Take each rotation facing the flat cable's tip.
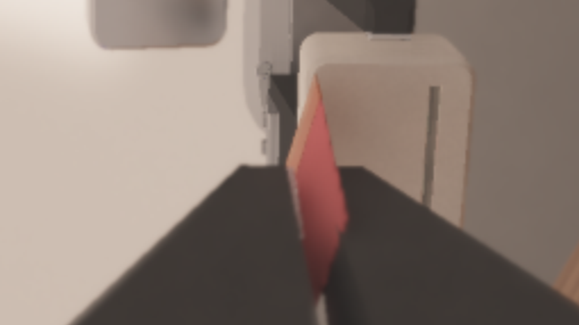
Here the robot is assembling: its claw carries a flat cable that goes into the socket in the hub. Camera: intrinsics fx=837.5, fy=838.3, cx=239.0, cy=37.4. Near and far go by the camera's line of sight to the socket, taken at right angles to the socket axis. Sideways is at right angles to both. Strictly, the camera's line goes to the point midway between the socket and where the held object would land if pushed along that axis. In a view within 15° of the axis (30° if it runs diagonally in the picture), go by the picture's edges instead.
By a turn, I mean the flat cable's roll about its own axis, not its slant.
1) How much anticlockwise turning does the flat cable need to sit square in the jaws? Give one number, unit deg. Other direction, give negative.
-14
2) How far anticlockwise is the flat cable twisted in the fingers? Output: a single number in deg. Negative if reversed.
14
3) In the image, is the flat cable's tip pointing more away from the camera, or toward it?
away
